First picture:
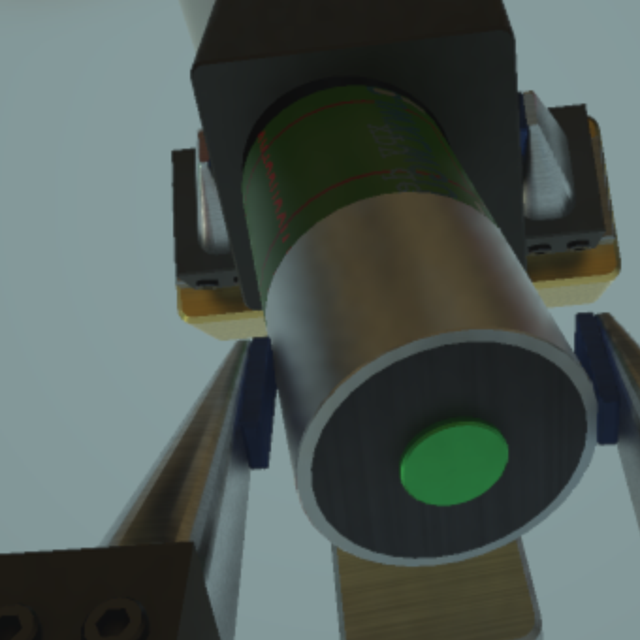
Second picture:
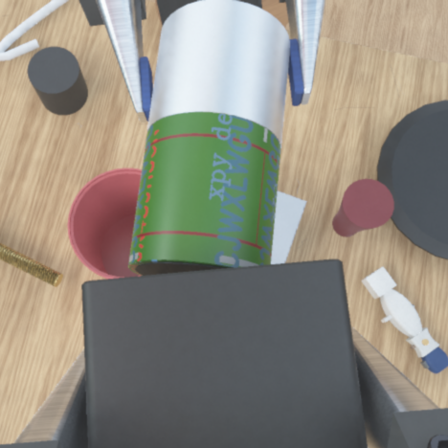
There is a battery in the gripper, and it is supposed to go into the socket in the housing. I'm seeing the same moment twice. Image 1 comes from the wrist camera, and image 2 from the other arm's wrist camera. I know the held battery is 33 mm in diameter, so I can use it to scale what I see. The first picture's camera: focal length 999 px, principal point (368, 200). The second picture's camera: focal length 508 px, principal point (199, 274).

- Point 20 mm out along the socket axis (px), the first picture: (346, 243)
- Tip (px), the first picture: (347, 182)
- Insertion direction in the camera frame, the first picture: [-0.01, -0.52, 0.85]
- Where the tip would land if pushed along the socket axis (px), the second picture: (199, 290)
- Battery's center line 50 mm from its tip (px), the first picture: (426, 389)
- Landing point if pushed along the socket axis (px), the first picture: (347, 172)
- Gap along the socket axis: 3 mm
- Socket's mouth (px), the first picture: (347, 172)
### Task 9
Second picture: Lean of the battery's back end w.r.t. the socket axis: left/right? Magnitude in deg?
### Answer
Right, 11°
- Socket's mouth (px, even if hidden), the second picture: (199, 290)
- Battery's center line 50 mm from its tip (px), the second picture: (220, 83)
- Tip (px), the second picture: (198, 277)
